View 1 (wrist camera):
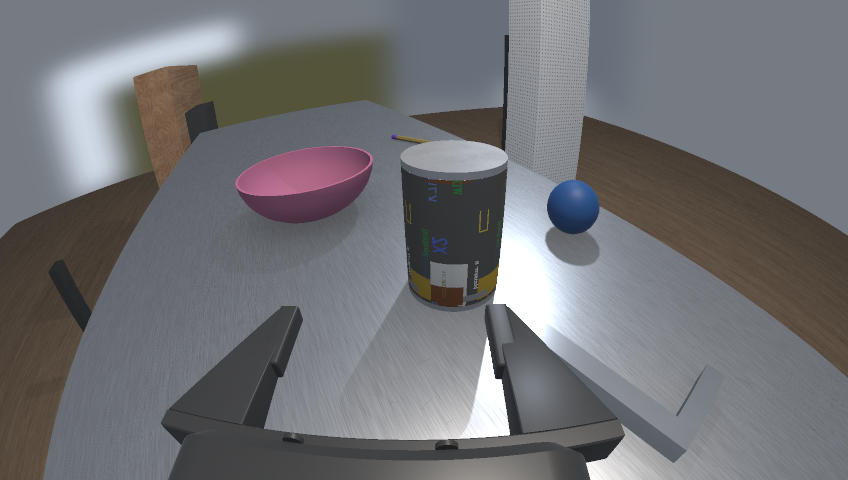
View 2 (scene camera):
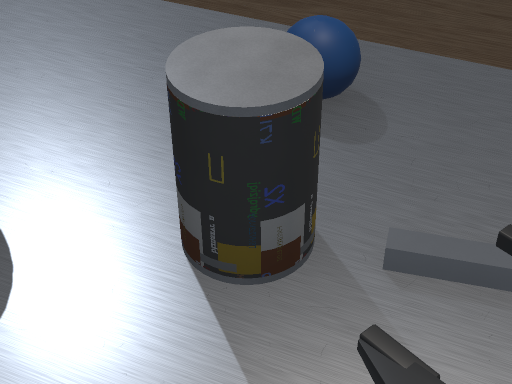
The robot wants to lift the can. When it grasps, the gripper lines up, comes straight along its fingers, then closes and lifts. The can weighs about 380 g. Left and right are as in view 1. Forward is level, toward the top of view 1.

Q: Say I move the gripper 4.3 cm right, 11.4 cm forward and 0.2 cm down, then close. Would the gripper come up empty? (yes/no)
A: yes

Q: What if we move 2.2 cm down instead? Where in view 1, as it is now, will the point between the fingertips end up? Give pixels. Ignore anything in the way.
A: (395, 354)

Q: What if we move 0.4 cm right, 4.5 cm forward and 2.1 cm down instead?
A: (409, 282)

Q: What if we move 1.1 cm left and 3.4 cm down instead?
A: (371, 373)

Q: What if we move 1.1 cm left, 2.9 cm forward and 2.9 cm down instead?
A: (376, 318)

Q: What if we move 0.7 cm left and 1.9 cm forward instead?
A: (375, 280)

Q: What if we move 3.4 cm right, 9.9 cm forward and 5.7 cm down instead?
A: (460, 273)

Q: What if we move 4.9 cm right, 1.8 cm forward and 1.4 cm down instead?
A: (513, 306)

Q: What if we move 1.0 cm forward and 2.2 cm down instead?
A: (398, 336)
